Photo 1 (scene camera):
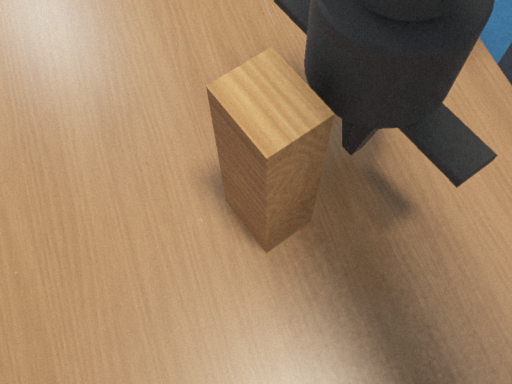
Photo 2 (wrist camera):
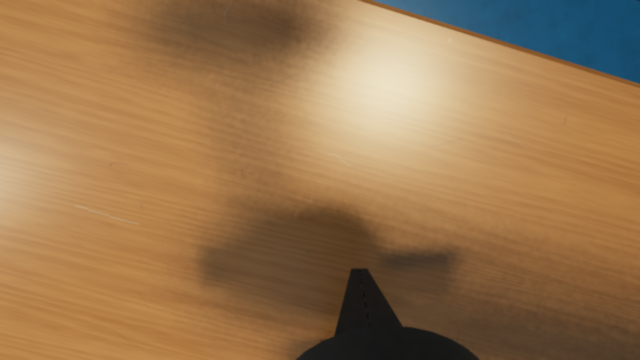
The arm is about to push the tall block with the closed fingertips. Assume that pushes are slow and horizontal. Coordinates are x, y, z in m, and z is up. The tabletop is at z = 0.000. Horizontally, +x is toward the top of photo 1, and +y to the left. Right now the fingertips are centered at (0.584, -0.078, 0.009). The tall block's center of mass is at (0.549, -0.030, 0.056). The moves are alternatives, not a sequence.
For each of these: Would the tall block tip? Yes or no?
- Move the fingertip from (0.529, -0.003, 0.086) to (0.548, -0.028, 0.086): Yes
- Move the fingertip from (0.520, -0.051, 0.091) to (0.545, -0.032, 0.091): Yes
